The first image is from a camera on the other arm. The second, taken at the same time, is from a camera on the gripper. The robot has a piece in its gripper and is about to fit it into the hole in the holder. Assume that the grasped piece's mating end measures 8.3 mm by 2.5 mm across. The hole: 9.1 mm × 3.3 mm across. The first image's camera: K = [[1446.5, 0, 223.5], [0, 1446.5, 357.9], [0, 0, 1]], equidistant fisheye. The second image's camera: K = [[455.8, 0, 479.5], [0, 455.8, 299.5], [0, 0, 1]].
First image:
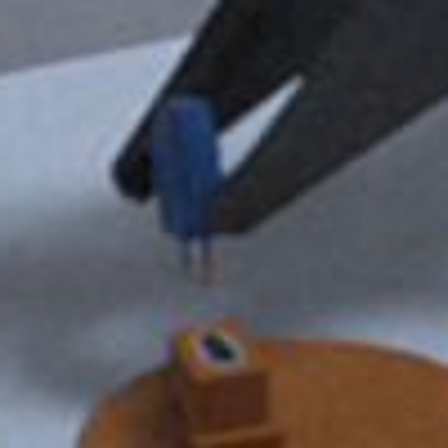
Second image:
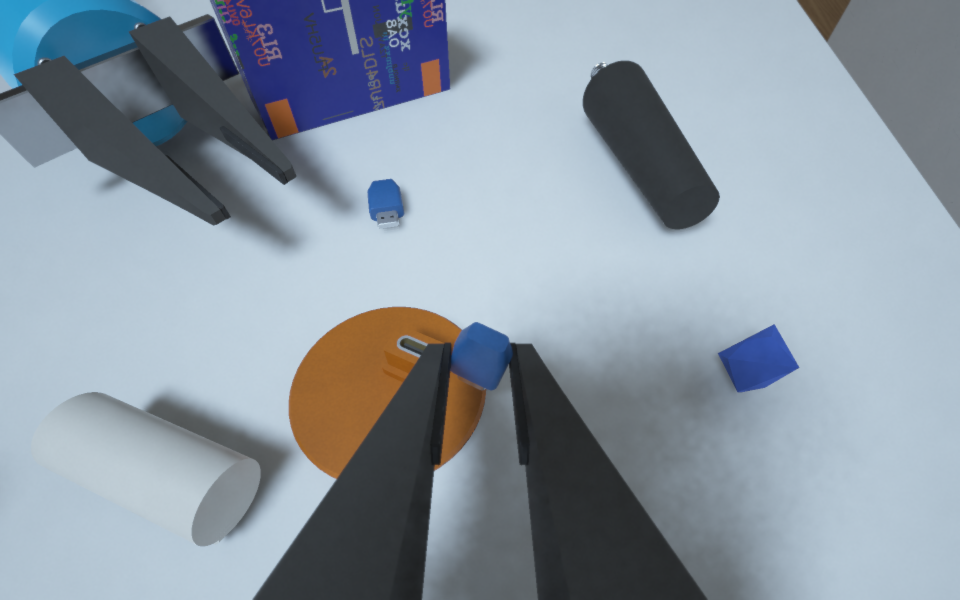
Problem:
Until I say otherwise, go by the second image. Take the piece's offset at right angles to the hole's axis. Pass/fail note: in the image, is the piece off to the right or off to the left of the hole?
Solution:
Off to the right
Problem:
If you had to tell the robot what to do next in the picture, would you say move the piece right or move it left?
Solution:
I'd say move it left.
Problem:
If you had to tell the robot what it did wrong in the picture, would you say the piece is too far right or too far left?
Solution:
I'd say it's too far right.
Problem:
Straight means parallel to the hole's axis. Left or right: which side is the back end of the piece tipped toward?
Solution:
Right
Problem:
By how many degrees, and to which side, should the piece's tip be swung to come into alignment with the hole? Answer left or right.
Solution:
8 degrees, right
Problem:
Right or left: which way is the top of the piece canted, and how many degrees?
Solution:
Right, 8 degrees
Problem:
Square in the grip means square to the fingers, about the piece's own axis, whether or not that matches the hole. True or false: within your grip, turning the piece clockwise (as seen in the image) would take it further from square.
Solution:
True
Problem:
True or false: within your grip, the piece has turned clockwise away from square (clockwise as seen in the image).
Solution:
True
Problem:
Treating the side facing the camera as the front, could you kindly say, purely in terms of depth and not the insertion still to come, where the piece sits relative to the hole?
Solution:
In front of it
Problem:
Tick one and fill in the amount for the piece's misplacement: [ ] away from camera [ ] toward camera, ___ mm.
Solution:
Toward camera, 14.0 mm
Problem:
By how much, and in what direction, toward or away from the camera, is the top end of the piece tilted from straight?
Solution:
6° toward the camera
